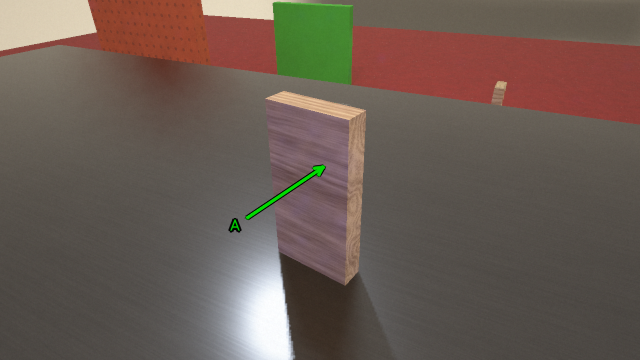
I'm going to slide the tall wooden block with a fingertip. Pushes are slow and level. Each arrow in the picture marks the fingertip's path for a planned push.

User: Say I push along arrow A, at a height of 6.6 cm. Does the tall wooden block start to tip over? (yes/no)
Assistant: yes
